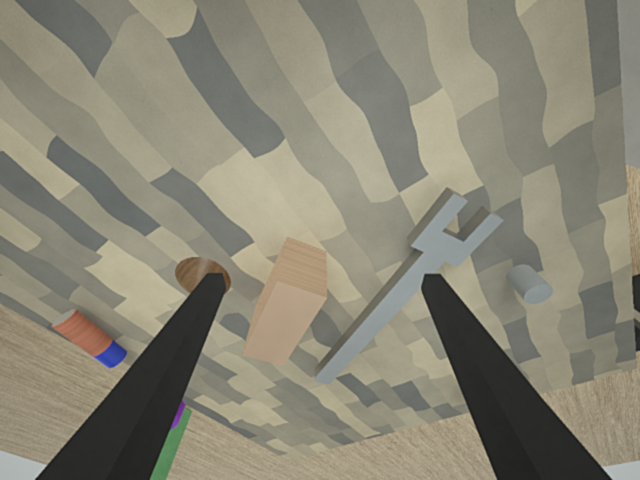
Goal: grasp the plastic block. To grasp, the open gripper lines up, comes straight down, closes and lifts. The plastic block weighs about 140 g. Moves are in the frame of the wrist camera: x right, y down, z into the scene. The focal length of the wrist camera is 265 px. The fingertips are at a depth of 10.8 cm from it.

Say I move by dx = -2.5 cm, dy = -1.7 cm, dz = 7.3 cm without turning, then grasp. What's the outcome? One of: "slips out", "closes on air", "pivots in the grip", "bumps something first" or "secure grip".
closes on air

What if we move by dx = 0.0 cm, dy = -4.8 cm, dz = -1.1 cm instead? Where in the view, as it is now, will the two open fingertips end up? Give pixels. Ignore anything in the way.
(214, 153) and (433, 153)

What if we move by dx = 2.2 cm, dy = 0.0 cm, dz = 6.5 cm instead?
(293, 264) and (417, 265)

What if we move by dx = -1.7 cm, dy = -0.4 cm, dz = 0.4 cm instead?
(189, 268) and (379, 268)

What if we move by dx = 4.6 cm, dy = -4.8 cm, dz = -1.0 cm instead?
(338, 155) and (557, 155)
